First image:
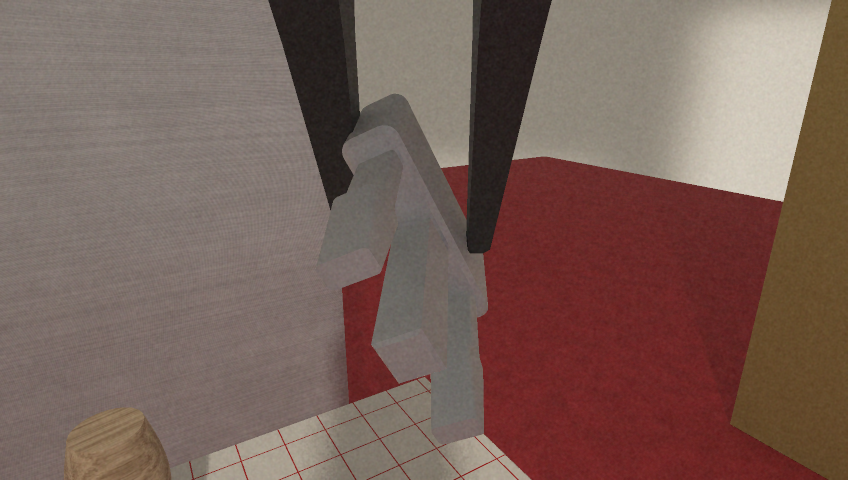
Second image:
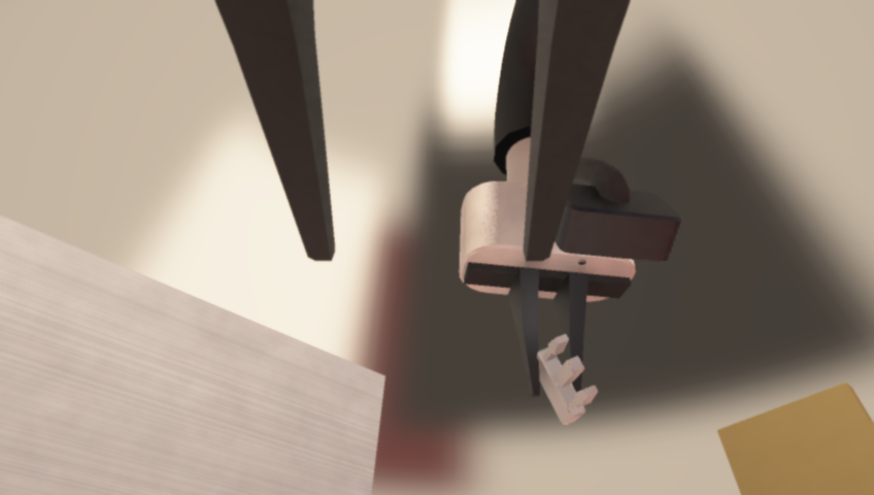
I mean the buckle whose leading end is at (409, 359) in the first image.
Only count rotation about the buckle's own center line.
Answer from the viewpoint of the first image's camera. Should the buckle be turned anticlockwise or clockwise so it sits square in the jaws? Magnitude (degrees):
clockwise, 25 deg
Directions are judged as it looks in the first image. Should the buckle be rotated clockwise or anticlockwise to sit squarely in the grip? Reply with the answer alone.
clockwise
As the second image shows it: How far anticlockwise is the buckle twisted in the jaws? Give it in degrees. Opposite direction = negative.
25
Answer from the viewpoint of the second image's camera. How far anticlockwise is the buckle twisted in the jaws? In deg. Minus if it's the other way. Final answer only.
25
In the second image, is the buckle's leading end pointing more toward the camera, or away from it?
toward
